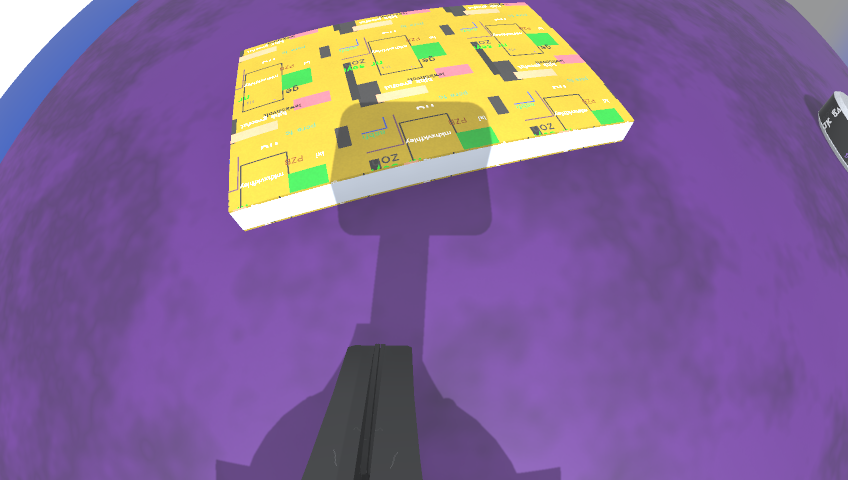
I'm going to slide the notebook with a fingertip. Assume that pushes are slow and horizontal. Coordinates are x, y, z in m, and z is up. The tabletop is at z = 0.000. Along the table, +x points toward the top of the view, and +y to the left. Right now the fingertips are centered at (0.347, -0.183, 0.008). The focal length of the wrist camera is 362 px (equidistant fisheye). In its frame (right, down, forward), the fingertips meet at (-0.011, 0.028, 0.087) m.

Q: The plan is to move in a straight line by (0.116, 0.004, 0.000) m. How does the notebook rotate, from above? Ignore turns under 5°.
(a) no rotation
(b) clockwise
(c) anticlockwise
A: b
